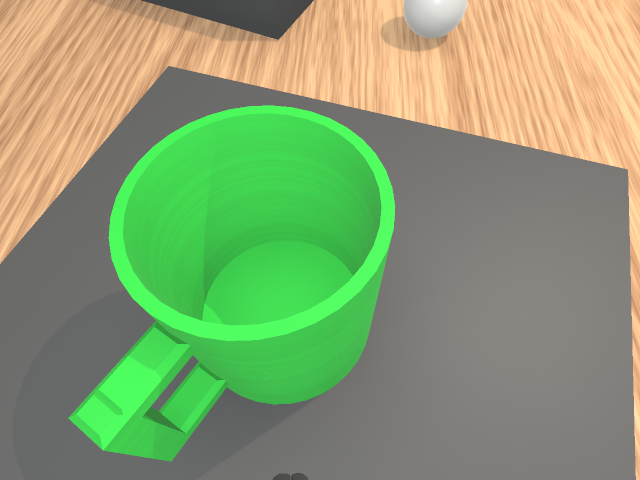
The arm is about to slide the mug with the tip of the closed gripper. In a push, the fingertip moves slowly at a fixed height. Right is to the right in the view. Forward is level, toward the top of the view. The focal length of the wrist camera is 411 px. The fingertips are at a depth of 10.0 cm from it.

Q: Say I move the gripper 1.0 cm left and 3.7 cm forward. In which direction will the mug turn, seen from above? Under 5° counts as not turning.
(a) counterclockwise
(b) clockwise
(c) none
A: c

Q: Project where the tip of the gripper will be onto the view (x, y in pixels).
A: (262, 332)
